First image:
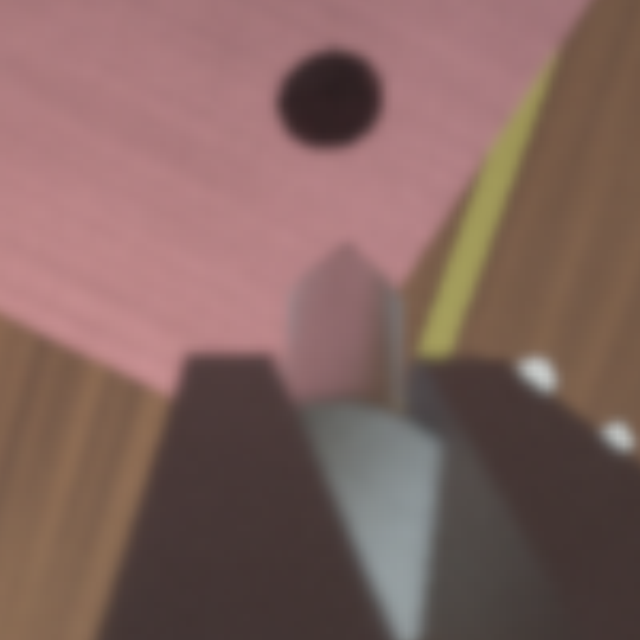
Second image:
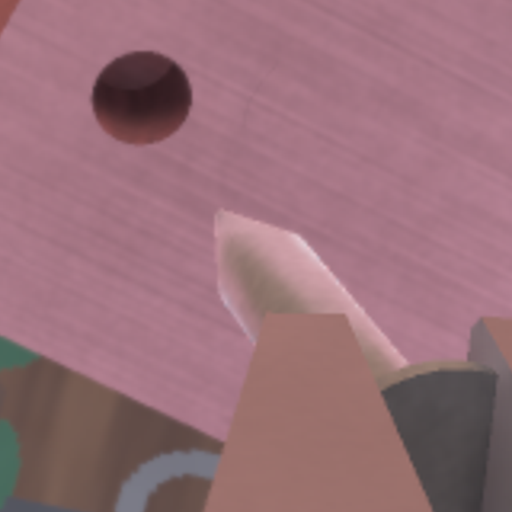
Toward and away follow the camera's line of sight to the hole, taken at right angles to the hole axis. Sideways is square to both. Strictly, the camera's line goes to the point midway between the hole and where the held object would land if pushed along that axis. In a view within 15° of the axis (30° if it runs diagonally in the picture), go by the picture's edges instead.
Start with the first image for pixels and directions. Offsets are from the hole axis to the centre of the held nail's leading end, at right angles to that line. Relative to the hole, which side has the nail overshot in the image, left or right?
Left
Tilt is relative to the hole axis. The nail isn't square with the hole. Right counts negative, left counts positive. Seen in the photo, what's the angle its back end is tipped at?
10°
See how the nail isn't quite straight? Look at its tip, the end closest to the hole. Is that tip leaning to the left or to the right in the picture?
Right
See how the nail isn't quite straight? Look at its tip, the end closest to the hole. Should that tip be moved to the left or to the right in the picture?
Left
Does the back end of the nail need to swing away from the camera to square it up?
Yes
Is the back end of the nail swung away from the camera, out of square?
No
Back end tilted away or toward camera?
toward
